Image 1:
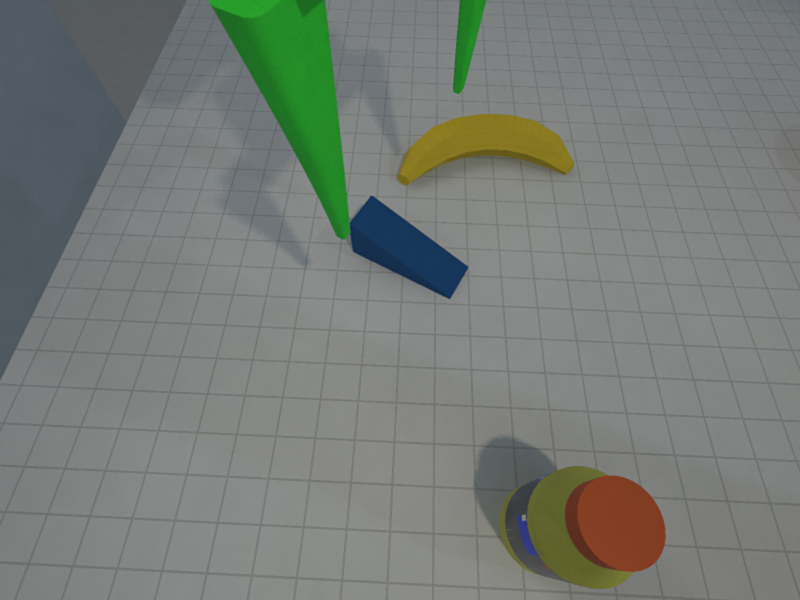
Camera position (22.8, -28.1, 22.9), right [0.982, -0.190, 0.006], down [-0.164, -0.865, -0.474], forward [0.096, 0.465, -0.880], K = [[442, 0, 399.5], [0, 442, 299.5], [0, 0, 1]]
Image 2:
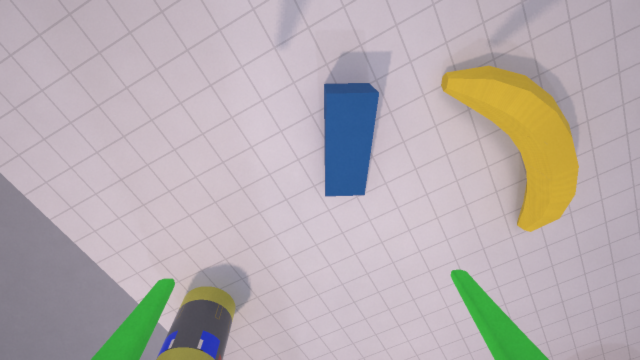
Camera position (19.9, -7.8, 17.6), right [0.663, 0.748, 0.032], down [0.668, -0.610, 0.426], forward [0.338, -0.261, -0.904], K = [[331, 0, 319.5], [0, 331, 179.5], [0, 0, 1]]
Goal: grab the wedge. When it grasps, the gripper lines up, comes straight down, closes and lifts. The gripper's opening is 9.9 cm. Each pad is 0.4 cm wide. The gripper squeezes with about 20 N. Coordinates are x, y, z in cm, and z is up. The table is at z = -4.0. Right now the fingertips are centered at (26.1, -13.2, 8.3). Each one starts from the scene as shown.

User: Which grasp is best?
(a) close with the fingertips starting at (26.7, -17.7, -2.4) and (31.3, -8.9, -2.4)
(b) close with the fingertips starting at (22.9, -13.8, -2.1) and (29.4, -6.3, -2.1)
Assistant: (b)
